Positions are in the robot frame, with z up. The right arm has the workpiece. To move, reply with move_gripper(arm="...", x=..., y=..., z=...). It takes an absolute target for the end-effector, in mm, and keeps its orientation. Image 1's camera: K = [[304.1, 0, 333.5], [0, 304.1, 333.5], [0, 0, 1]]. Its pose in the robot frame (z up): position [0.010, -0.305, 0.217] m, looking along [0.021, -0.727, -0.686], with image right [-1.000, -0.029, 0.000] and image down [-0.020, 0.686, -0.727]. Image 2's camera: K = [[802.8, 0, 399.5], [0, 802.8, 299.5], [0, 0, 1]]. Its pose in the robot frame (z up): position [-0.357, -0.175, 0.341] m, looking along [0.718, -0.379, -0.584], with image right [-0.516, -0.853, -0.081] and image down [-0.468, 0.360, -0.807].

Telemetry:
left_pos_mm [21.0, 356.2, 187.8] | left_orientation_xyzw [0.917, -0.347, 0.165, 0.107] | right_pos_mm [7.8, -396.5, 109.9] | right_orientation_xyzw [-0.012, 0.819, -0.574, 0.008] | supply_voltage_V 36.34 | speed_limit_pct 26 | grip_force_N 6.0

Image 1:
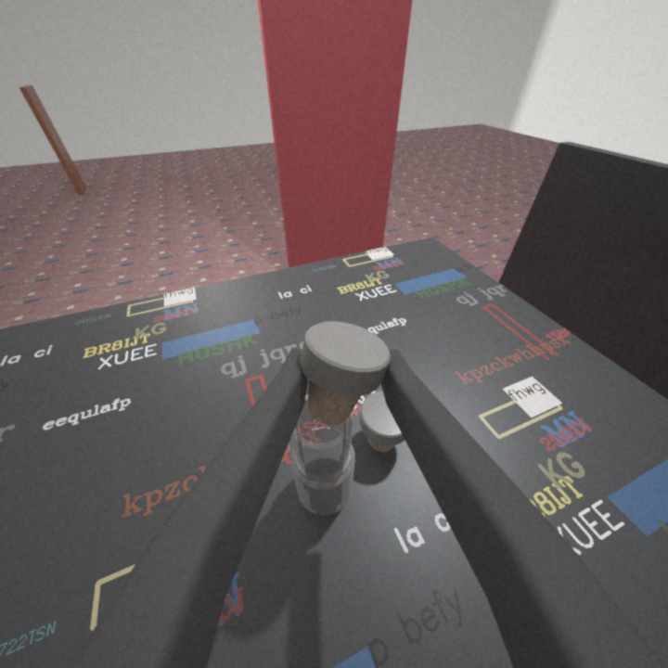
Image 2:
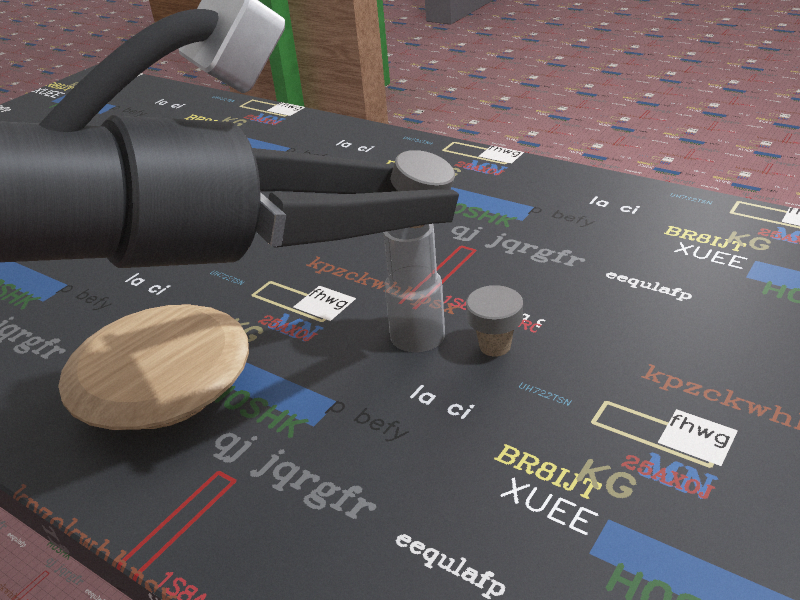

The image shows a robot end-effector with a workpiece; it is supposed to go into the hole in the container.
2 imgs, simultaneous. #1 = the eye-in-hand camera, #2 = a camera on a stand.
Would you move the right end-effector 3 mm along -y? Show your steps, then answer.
Now at [7.8, -396.5, 109.9]
Move by [0.0, -3.0, 0.0]
x: 7.8 + 0.0 = 7.8
y: -396.5 - 3.0 = -399.5
z: 109.9 + 0.0 = 109.9
Answer: move_gripper(arm="right", x=7.8, y=-399.5, z=109.9)
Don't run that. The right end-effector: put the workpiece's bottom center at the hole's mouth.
move_gripper(arm="right", x=11.7, y=-397.0, z=100.8)
